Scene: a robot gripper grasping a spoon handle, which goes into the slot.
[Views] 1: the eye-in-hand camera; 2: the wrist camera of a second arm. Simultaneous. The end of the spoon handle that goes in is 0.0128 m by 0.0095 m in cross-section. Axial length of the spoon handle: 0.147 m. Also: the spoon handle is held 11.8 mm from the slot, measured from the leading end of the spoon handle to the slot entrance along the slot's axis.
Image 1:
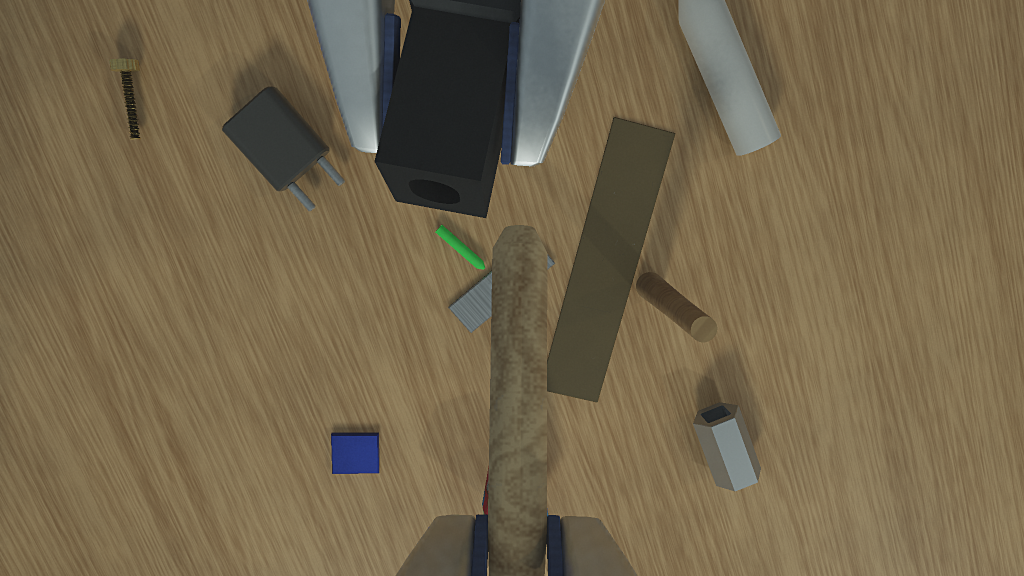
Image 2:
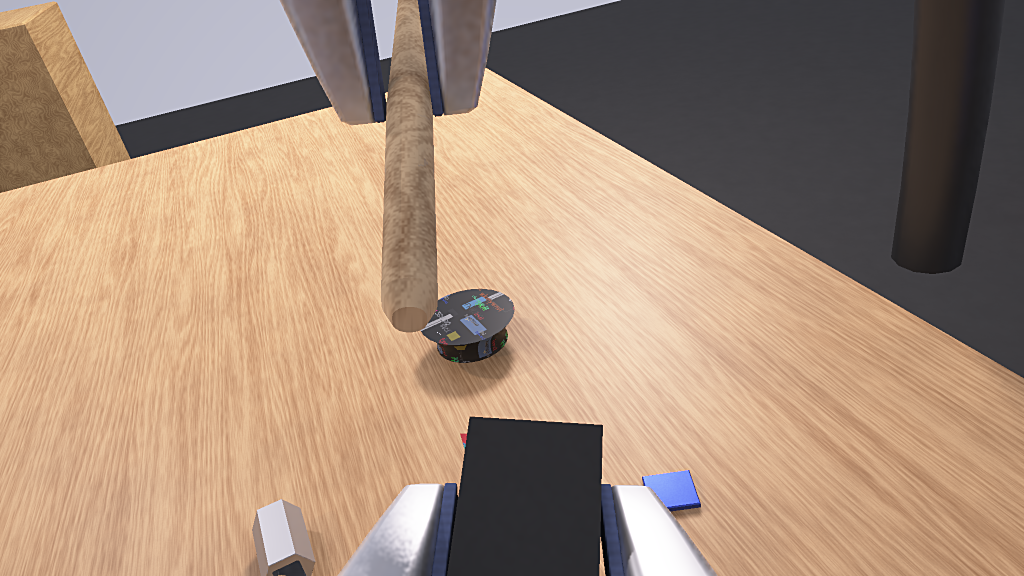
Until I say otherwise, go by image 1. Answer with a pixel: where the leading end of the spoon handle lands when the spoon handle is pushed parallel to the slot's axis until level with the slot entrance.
(532, 171)
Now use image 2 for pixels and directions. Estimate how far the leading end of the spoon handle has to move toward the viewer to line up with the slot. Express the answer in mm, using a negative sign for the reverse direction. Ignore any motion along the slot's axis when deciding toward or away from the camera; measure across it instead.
-19.6
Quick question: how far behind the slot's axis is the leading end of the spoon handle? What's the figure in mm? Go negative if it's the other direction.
-19.6
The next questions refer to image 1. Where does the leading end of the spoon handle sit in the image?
(520, 230)
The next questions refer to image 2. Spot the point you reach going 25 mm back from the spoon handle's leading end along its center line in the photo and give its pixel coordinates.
(409, 209)
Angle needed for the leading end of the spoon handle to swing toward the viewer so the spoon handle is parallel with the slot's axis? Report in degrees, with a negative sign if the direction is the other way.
-3
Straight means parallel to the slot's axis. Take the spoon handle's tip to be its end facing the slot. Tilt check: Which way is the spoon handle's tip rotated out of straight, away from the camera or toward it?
The tip is rotated 3° toward the camera.
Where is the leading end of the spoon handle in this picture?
(409, 320)
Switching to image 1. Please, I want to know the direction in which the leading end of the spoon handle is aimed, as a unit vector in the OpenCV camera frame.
[0.01, -0.98, 0.19]
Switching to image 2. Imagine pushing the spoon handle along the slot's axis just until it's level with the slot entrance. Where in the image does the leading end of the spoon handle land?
(396, 383)
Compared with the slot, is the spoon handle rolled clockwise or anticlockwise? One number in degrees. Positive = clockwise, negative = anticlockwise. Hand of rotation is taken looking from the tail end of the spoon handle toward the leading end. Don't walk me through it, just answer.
-10
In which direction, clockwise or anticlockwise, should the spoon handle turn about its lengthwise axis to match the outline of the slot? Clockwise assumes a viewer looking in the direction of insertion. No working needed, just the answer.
clockwise
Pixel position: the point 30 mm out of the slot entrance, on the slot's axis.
(548, 311)
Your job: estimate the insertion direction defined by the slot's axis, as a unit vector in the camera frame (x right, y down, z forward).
[-0.10, 0.82, -0.57]
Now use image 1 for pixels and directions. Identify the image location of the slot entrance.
(434, 192)
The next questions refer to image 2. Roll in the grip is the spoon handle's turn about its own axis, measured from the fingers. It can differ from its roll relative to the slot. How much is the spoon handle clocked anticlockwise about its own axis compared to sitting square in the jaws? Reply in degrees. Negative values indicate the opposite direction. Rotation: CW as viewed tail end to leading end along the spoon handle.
+10
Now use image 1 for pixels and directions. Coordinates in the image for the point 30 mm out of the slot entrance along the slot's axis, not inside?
(404, 323)
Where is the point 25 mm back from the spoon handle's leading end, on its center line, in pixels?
(519, 366)
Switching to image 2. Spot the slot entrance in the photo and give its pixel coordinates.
(538, 450)
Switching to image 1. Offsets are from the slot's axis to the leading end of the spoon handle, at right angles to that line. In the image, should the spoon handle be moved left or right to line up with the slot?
Left
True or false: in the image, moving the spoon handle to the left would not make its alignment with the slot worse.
True
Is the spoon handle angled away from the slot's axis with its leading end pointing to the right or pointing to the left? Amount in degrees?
10° left
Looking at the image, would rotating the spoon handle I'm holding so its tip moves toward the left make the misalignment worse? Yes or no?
Yes
